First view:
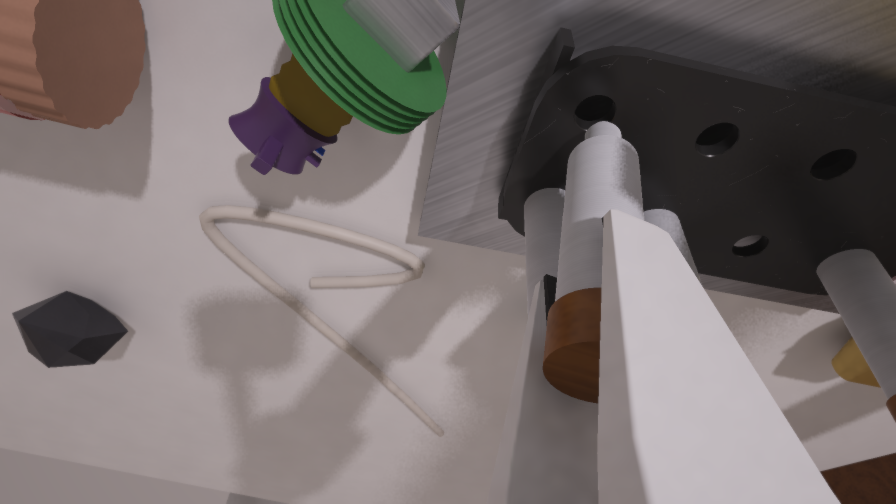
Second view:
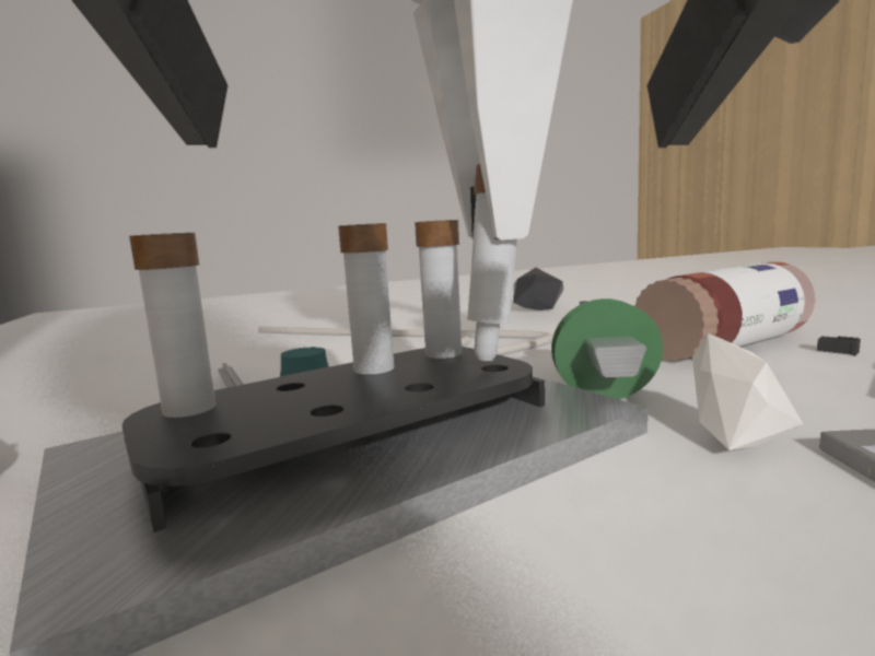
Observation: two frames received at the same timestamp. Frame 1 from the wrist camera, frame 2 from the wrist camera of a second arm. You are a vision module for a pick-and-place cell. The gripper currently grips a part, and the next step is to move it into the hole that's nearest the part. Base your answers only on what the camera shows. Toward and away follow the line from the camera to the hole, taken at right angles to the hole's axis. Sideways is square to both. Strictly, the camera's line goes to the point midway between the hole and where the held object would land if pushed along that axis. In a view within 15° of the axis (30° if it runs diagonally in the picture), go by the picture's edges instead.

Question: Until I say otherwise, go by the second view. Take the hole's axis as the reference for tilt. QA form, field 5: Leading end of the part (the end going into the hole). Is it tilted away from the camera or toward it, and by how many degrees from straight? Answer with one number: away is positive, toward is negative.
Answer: -5°
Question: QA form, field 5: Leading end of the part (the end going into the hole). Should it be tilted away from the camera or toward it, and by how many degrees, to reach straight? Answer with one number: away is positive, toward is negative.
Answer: 5°
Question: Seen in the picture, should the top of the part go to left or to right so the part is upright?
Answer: left
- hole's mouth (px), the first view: [595, 113]
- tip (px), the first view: [602, 131]
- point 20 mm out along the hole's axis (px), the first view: [605, 159]
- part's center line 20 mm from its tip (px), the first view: [602, 175]
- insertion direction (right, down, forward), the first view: [0.08, -0.75, 0.66]
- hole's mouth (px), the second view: [494, 368]
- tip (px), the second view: [485, 359]
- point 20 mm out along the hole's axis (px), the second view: [492, 318]
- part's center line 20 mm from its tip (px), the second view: [489, 309]
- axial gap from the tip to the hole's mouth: 3.7 mm
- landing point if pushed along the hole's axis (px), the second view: [485, 368]
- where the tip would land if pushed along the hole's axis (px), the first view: [600, 123]
